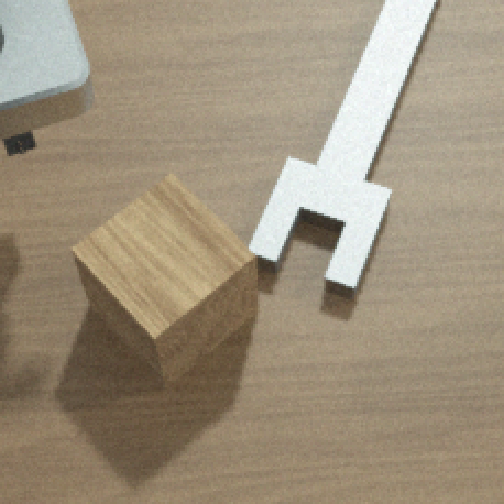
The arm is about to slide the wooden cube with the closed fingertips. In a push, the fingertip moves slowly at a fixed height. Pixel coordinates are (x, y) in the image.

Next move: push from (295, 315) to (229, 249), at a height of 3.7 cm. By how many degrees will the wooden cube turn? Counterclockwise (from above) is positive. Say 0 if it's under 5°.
26
